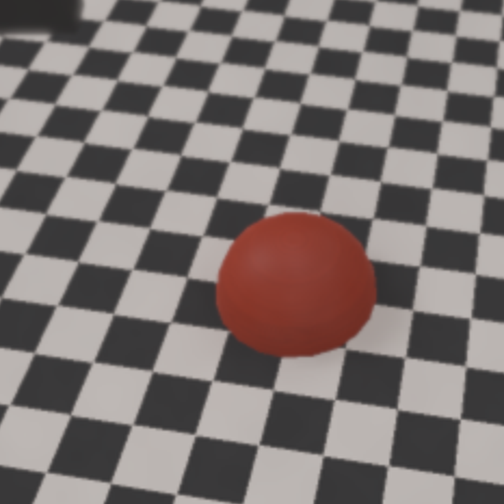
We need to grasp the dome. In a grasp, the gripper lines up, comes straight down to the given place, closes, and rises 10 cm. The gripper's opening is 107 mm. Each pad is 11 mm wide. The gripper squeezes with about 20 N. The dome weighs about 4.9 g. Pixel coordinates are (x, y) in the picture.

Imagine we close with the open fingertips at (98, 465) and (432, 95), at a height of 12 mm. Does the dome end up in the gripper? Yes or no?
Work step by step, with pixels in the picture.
Way in: clear.
The fingers overlap it by 4 mm from their tips.
They meet a corner or a slope.
That's too steep for friction to hold.
Answer: No
